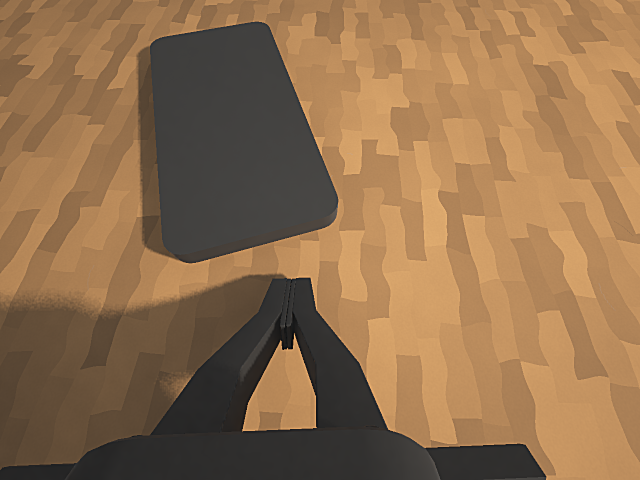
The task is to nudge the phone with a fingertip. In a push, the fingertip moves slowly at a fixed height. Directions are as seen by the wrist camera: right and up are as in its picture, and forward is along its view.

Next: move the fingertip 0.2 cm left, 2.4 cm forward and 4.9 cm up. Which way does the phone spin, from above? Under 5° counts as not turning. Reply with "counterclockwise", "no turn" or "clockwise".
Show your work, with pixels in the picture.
The push goes from (292, 288) to (293, 178).
In the picture, it goes mostly up.
The center of mass is at (230, 116).
The push's line passes right of the center of mass.
Pushing up, right of the center of mass, turns it counterclockwise.
Answer: counterclockwise

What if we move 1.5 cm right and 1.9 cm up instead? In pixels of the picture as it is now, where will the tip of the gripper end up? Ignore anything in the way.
(330, 239)
